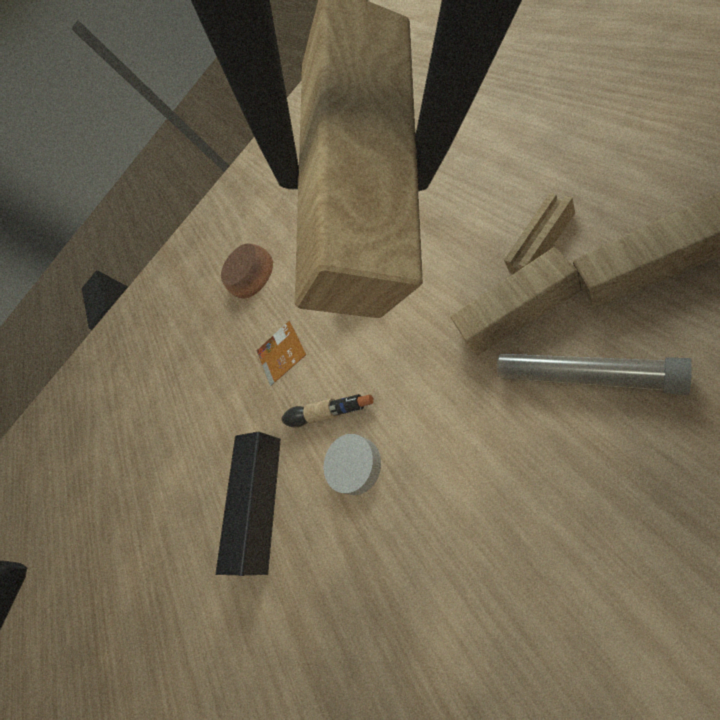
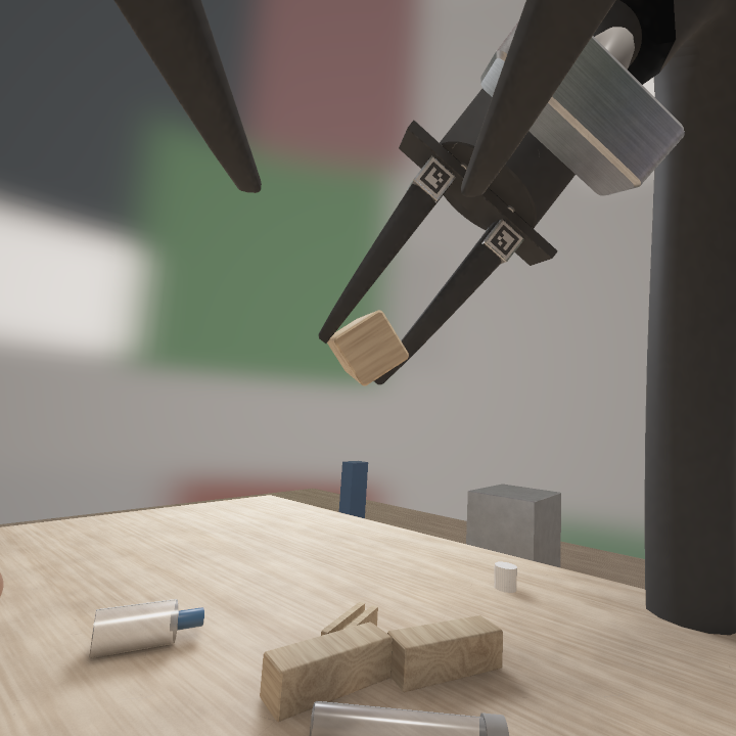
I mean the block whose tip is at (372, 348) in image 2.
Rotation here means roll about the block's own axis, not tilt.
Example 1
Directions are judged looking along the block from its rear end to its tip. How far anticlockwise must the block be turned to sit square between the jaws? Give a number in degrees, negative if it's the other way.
-19
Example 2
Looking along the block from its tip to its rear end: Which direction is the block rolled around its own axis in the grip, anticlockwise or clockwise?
Clockwise
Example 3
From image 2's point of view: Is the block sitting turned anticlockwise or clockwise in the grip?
Clockwise
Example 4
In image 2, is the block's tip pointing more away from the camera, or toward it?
Toward
